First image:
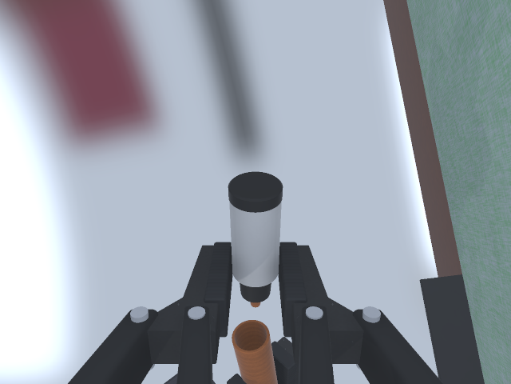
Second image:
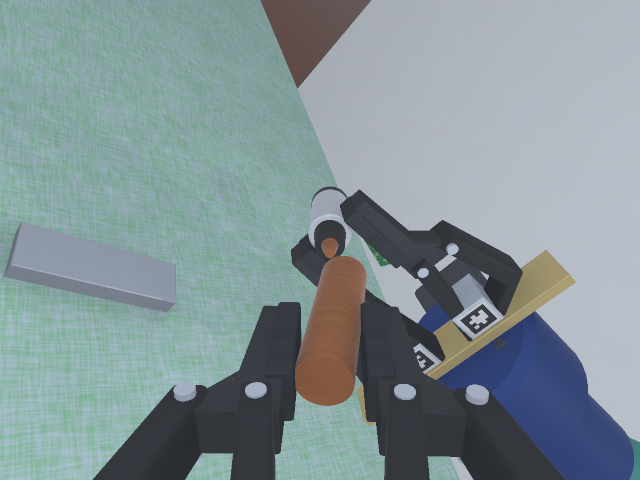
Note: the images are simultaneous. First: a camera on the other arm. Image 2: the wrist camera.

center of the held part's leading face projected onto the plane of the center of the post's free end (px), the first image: (250, 314)
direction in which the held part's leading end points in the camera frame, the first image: [-0.12, -0.80, -0.58]
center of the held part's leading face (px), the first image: (250, 335)
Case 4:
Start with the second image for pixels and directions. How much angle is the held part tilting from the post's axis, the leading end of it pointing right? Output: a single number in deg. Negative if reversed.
+7
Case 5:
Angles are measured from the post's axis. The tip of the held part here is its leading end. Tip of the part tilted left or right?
Right
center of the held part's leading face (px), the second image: (344, 275)
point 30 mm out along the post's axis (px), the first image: (255, 351)
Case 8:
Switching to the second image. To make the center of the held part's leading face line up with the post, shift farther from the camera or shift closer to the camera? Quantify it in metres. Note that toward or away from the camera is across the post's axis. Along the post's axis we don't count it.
0.0025 m closer
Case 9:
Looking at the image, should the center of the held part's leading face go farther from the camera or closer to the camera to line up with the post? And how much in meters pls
0.0025 m closer
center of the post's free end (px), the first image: (255, 303)
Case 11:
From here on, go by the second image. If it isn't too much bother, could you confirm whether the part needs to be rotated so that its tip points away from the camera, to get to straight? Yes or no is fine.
Yes
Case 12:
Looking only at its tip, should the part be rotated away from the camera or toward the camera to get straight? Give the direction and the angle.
Away from the camera, 2°
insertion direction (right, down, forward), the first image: [0.00, -0.84, -0.55]
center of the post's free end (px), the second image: (329, 253)
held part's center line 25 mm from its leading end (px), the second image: (335, 317)
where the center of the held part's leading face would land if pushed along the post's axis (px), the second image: (343, 259)
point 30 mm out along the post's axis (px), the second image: (329, 294)
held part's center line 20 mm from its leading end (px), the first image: (256, 363)
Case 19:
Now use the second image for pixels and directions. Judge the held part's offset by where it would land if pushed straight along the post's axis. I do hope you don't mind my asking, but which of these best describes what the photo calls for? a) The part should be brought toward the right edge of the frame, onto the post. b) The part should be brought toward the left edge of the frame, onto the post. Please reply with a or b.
b
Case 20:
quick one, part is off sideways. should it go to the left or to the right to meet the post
to the left
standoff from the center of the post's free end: 0.0126 m
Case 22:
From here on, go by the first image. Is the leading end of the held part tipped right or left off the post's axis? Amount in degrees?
7° left
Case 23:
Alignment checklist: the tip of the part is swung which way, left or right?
left
